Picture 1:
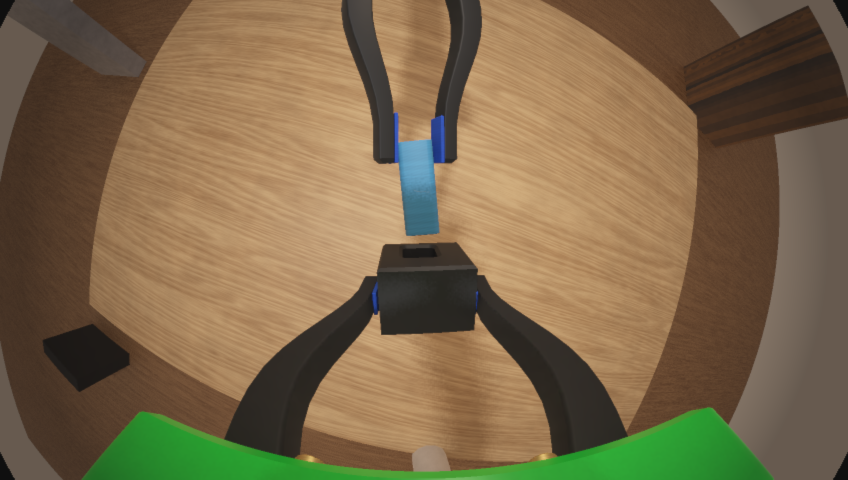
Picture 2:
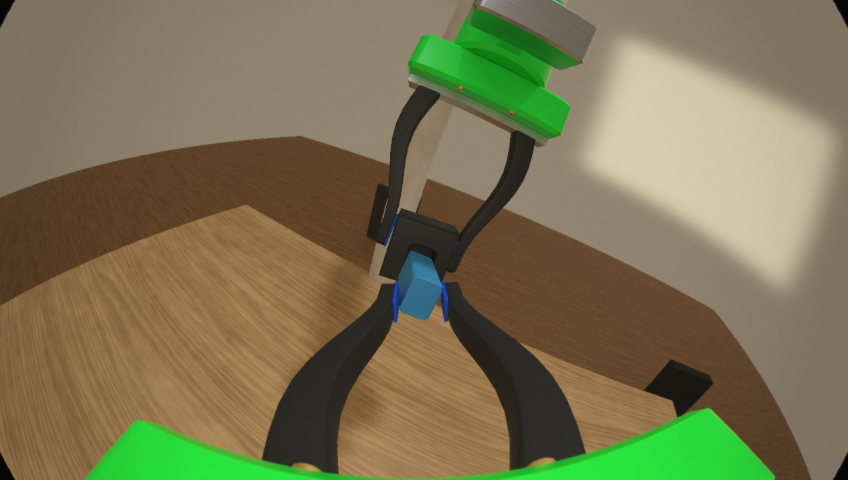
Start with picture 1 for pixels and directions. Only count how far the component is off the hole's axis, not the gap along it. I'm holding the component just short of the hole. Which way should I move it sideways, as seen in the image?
Left.
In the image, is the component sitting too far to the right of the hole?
Yes
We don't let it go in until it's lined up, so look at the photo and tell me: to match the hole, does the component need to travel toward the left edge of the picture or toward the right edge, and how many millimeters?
Toward the left edge, 2 mm
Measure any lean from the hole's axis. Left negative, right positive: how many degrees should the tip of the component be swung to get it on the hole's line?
-5°
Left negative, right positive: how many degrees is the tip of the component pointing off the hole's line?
5°
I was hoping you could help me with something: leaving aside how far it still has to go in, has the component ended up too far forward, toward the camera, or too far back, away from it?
back
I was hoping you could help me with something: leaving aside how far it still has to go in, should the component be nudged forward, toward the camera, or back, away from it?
forward
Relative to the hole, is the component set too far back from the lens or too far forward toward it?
Too far back from the lens, 1 mm.
